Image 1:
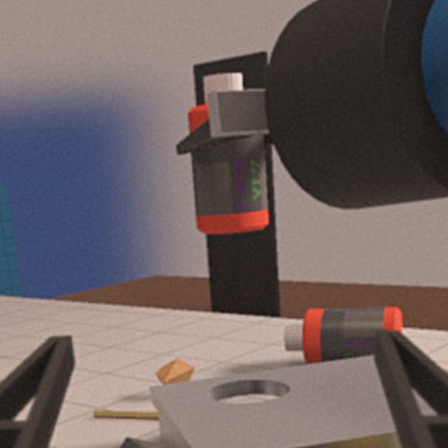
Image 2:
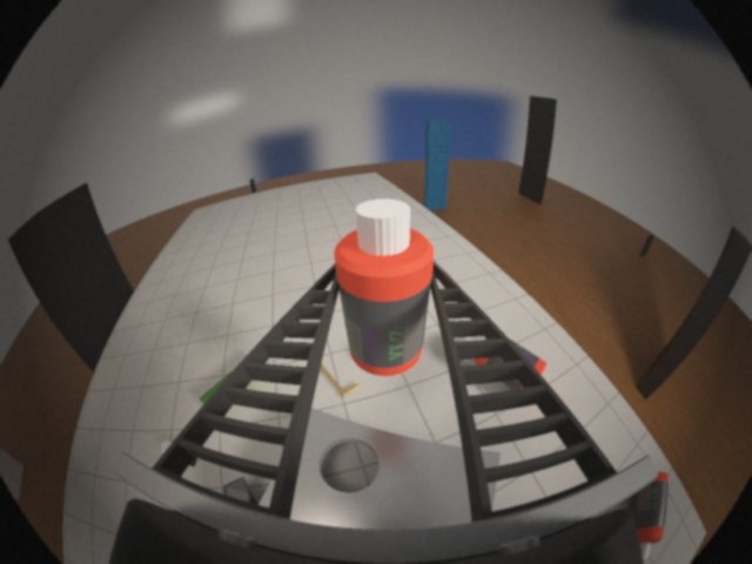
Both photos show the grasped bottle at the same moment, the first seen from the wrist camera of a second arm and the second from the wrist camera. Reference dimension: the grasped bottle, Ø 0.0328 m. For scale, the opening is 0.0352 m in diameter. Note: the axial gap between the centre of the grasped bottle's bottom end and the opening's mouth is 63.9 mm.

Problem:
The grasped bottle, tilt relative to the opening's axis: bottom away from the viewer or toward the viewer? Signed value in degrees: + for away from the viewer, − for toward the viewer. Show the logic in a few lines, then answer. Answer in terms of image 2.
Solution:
If it were straight, the grasped bottle would be seen about 38° from end-on
It's seen about 38° from end-on
Its upper end leans 38 - 38 = 0°
Answer: 0
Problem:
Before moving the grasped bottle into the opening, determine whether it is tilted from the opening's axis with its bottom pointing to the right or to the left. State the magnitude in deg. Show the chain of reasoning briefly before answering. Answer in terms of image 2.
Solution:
Bottom at (386, 348)
50 mm back along its center line: (383, 252)
If it were straight, that would be at (383, 252)
The difference has a component of 0.0 px to the right
At about 2.98 px/mm, that's 0.0 / 2.98 = 0.0 mm
Its upper end leans asin(0.0 / 50) = 0° that way
Answer: 0°
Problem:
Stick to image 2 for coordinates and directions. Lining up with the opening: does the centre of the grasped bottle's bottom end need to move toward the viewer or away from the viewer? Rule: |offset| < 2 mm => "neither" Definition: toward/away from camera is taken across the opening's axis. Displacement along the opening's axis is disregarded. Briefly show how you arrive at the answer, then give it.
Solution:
Image 2: bottom at (386, 348), opening at (348, 464)
Image 1: bottom at (232, 230), opening at (248, 390)
Let g be the gap along the axis, d the offset away from image 2's camera, and s the offset to the right in image 2
s ≈ 29.5 mm
In image 2 it looks 37.0 mm out along the axis: 0.26 g + 0.91 d - 0.34 s = 37.0
In image 1 it looks 73.9 mm out along the axis: 0.96 g + 0.2 d + 0.2 s = 73.9
Solving: g = 63.9 mm, d = 33.4 mm
Answer: toward
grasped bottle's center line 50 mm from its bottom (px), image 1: (225, 114)
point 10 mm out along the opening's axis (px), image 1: (247, 368)
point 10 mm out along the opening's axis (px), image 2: (346, 460)
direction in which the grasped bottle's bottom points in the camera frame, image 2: [0.04, 0.80, 0.60]
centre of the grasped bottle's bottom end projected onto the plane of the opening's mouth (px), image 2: (386, 408)
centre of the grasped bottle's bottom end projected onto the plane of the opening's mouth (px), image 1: (241, 364)
